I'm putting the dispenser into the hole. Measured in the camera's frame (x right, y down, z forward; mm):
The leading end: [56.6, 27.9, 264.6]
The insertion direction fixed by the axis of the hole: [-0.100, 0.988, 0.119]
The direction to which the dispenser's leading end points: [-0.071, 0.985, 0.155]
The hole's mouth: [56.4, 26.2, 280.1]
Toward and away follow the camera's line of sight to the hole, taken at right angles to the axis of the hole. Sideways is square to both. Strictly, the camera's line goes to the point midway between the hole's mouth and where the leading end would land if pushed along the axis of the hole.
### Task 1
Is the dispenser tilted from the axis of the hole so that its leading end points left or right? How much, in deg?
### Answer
1° right
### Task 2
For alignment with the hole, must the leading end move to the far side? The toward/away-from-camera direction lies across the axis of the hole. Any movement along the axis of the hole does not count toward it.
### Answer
yes
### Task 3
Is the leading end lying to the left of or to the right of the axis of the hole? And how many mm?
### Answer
3.7 mm right
